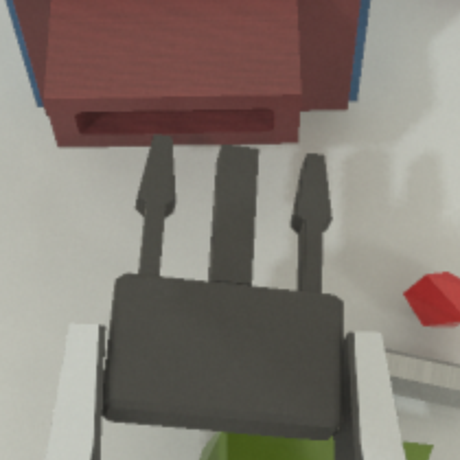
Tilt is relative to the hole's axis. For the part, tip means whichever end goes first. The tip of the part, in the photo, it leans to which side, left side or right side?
right

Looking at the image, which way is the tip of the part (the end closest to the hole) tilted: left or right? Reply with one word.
right

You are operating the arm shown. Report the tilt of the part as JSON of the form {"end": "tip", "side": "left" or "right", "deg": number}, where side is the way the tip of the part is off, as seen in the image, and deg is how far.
{"end": "tip", "side": "right", "deg": 4}

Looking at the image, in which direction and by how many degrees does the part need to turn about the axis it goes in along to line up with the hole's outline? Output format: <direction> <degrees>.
counterclockwise 9

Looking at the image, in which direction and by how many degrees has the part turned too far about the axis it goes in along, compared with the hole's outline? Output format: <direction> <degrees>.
clockwise 9

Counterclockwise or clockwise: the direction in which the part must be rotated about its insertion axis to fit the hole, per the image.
counterclockwise

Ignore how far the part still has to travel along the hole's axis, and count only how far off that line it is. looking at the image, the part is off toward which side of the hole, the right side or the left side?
the right side

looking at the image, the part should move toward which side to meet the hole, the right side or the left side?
the left side
